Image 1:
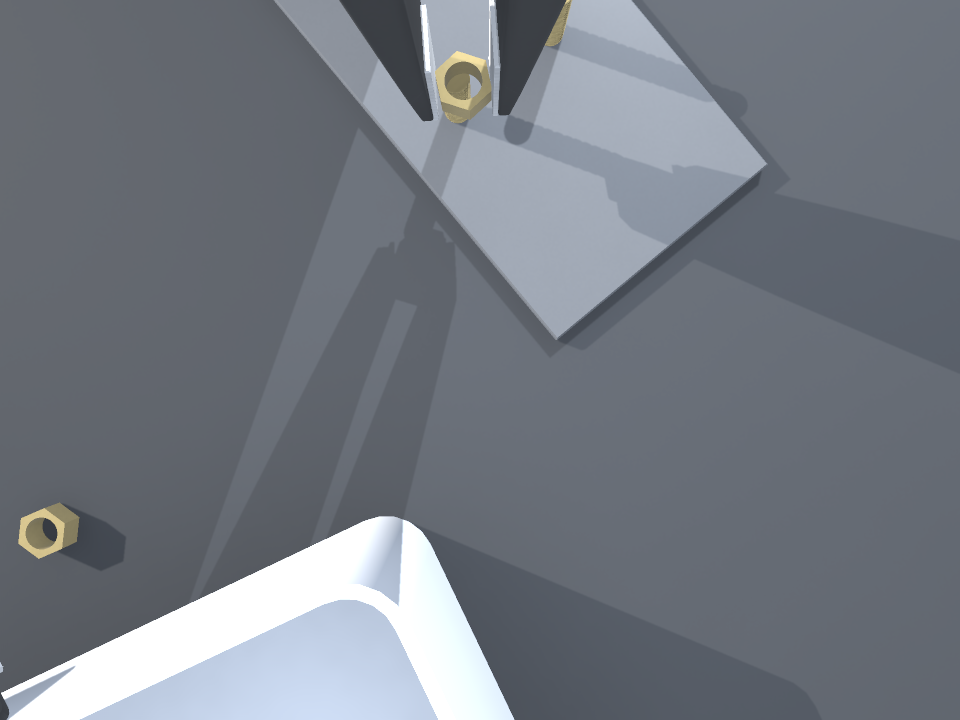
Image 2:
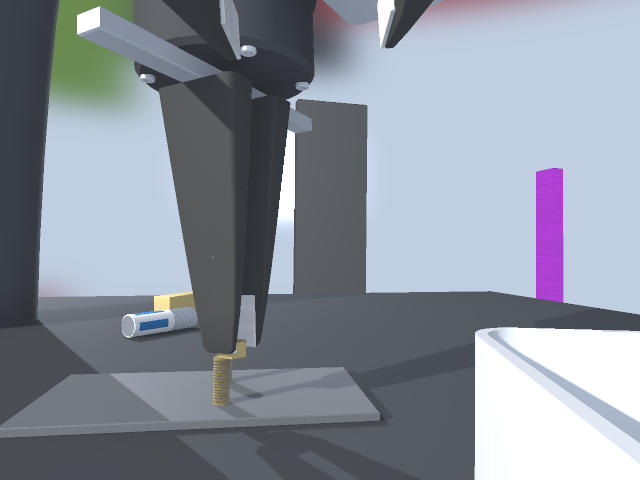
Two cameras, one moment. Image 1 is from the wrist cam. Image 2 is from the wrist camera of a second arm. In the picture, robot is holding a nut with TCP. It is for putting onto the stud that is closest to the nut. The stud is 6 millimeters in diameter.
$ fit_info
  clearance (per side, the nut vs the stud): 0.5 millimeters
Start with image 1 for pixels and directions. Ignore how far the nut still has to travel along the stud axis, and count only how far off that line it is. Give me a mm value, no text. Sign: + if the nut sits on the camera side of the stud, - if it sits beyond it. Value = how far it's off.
3
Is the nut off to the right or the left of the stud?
It's off to the right.
